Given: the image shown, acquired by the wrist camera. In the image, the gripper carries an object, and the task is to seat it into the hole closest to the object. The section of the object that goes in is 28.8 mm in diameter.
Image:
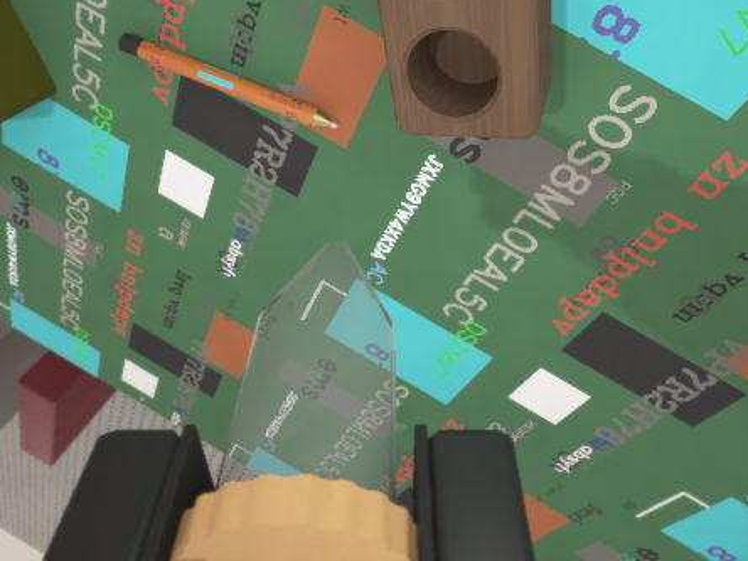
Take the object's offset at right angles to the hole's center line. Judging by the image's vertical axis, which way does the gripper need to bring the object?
Up
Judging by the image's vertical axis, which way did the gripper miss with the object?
Down
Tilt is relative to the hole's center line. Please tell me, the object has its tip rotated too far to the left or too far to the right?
Too far to the left.
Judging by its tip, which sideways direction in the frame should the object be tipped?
Right
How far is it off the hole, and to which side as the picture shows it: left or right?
6.4 mm to the left
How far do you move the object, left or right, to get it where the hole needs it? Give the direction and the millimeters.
6.4 mm right
